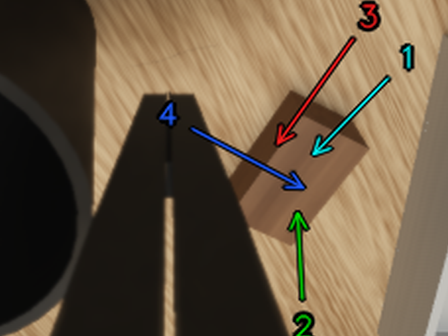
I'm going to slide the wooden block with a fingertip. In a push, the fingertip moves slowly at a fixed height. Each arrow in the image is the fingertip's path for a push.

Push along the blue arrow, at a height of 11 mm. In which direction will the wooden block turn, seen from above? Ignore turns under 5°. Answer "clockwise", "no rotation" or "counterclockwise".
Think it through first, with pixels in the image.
The push goes from (192, 128) to (302, 187).
In the image, it goes mostly right.
The center of mass is at (291, 168).
The push's line passes below the center of mass.
Pushing right, below the center of mass, turns it counterclockwise.
Answer: counterclockwise
